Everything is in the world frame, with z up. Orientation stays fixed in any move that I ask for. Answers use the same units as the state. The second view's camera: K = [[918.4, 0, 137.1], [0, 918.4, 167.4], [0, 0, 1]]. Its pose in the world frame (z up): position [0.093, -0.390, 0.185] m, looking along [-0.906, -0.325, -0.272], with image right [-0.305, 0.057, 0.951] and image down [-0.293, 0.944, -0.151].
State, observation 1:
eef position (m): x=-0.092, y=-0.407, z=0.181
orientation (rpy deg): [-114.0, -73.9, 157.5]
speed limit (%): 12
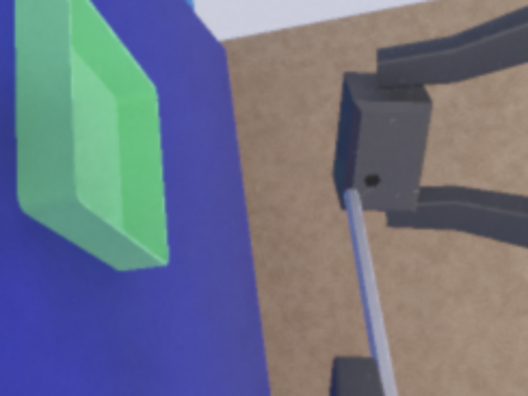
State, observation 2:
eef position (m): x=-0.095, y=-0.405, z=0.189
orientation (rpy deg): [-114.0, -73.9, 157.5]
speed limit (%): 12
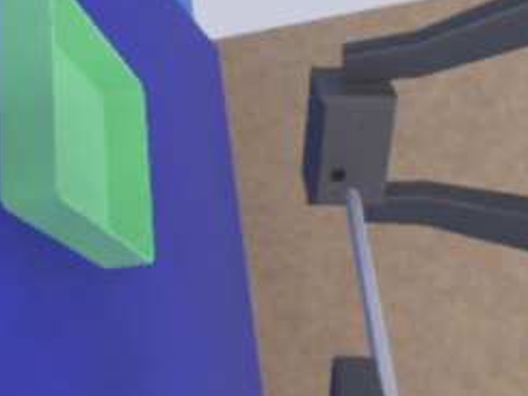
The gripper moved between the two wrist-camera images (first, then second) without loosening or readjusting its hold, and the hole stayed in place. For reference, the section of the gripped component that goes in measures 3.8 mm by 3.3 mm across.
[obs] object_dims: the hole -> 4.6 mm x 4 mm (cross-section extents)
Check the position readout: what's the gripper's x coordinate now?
-0.095
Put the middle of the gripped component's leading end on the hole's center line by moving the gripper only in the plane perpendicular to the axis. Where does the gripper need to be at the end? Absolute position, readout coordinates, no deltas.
x=-0.092, y=-0.407, z=0.187
